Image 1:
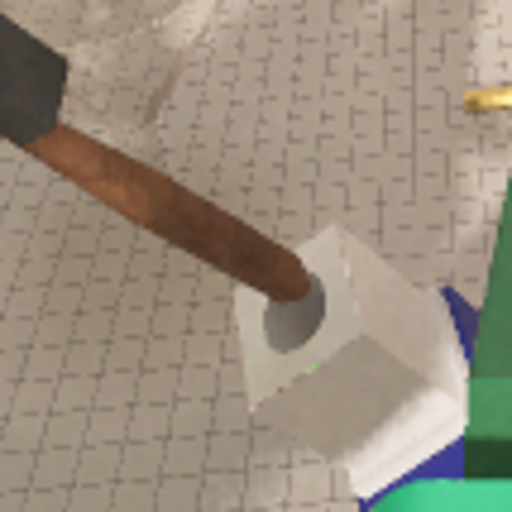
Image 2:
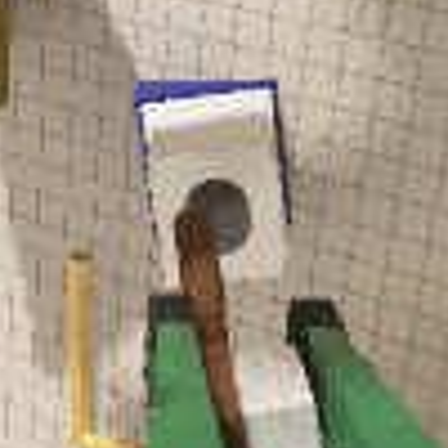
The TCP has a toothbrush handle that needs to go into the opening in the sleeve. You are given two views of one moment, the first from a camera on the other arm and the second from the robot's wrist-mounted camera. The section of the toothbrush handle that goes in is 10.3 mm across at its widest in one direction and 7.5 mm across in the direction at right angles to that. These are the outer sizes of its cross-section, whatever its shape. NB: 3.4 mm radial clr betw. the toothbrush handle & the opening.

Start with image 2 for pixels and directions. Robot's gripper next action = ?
Swing the toothbrush handle's back end 3 deg left and 4 deg away from the camera, pivoting on its leading end. Move the toothbrush handle 5.4 mm right. Then slide it straight in.

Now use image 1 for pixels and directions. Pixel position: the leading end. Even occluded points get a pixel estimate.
[300, 285]

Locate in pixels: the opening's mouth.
[294, 311]

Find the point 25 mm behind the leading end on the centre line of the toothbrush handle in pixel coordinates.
[210, 233]

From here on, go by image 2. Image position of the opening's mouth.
[217, 217]

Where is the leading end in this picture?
[191, 226]

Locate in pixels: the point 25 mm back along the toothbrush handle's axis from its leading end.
[197, 261]

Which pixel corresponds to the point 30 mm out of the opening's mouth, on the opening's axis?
[220, 269]

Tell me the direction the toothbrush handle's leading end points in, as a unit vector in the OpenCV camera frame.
[0.00, -0.26, 0.97]

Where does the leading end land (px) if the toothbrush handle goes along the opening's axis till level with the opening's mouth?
[191, 217]

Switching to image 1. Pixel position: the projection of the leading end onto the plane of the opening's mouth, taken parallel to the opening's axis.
[317, 298]
